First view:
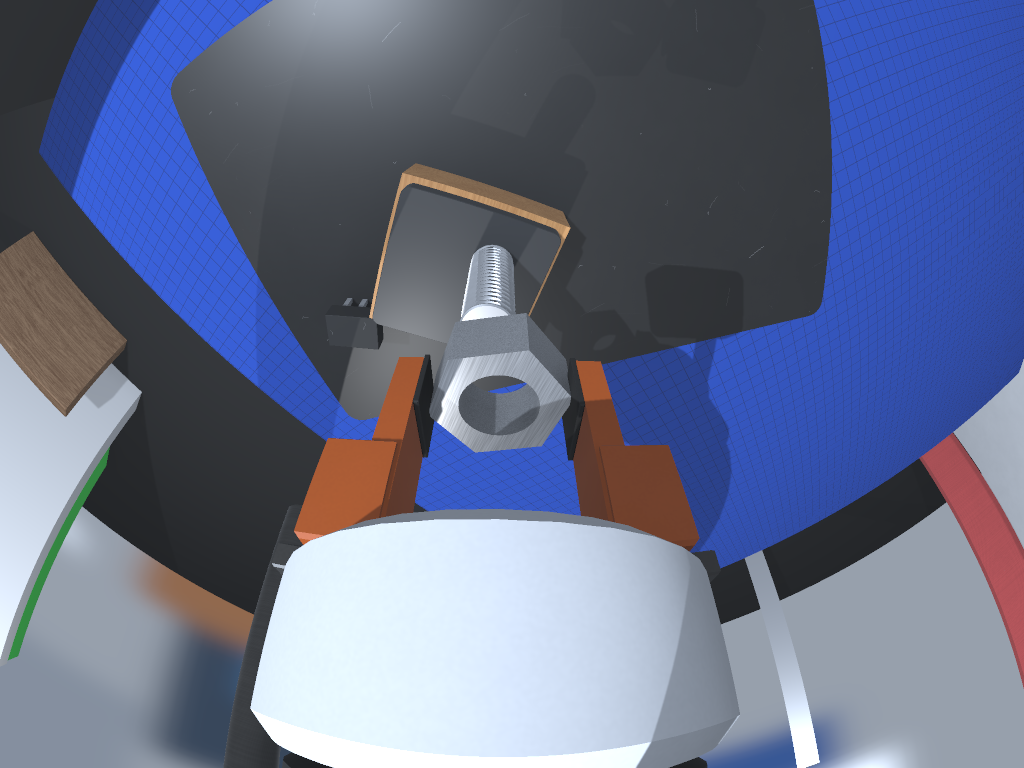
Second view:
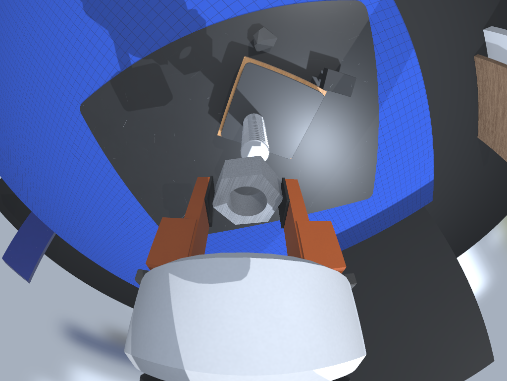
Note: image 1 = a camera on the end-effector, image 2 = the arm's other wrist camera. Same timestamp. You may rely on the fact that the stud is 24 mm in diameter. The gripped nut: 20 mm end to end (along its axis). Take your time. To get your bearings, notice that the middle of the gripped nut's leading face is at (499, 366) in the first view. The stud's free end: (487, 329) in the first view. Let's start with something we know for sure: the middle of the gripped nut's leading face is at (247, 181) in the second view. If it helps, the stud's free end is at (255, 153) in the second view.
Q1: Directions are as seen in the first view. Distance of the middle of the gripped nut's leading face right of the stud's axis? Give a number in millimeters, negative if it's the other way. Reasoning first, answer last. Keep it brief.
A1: Leading end at (499, 366), stud at (487, 329)
Gap along the axis ≈ 31.1 mm
Pushed straight on, it lands at (501, 319)
Its miss has a component of 13.3 px right
Scale that way ≈ 2.49 px/mm
Offset = 13.3 / 2.49 = 5.3 mm
Answer: 5.3

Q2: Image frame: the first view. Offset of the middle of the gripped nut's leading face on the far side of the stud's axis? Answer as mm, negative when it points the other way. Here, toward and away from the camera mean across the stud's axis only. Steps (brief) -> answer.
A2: The first view: leading end at (499, 366), stud at (487, 329)
The second view: leading end at (247, 181), stud at (255, 153)
Let g be the gap along the axis, d the offset away from the first view's camera, and s the offset to the right in the first view
s ≈ 5.3 mm
In the first view it looks 11.9 mm out along the axis: 0.53 g + 0.85 d - 0.03 s = 11.9
In the second view it looks 19.0 mm out along the axis: 0.48 g - 0.87 d - 0.09 s = 19.0
Solving: g = 31.1 mm, d = -5.2 mm
Answer: -5.2
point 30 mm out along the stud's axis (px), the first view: (483, 375)
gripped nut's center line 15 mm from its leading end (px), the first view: (499, 395)
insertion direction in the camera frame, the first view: [-0.01, -0.64, 0.77]
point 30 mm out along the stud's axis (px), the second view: (255, 175)
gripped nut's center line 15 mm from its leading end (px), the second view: (247, 196)
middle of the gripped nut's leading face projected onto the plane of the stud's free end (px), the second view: (247, 158)

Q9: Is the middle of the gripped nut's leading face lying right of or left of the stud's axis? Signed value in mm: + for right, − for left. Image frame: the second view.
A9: -5.7

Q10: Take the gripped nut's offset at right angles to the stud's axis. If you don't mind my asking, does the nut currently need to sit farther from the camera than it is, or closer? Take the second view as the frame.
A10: closer

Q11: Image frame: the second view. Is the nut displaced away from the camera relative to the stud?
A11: Yes
